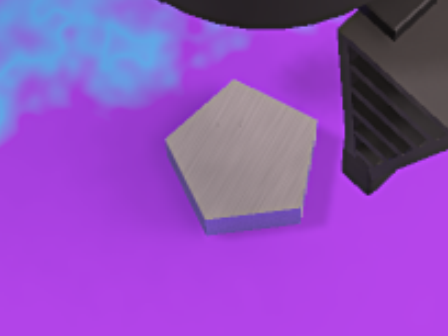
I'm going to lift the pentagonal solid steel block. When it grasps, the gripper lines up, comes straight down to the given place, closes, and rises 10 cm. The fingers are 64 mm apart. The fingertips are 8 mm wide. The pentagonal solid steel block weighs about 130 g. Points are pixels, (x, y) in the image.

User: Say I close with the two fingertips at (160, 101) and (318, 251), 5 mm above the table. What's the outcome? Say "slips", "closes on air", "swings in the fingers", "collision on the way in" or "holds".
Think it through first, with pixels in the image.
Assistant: Way in: clear.
The fingers overlap it by 8 mm from their tips.
Width at the pads: 40 mm
Once gripped, the pads press on it head-on.
Weight: about 130 g
Center of mass: (244, 161), 4 mm horizontally from the middle of where it's gripped
The pads can hold that.
Answer: holds
